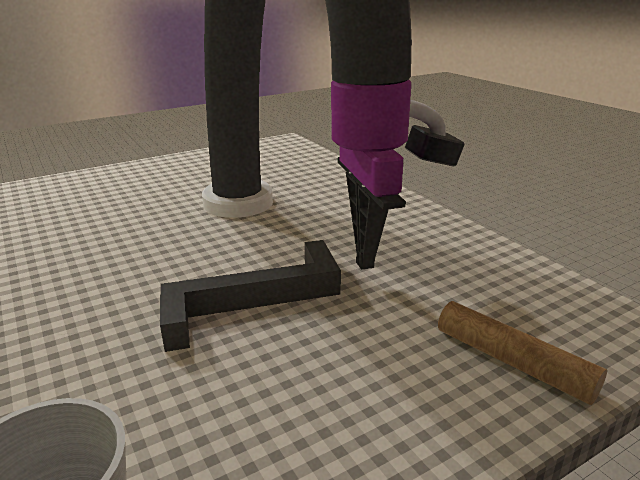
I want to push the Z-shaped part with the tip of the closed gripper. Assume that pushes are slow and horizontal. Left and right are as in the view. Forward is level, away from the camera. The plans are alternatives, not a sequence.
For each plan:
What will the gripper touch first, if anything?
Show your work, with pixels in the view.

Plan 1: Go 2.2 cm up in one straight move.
Path of the gripper's tip: (365, 265) to (365, 244)
Height above the table: 2.1 cm to 4.3 cm
Nothing is in the way.
Answer: Nothing

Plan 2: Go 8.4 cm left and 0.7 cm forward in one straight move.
Path of the gripper's tip: (365, 265) to (277, 262)
Height above the table: 2.1 cm to 2.1 cm
After 2.2 cm, a finger hits the Z-shaped part at (333, 256).
Answer: The Z-shaped part
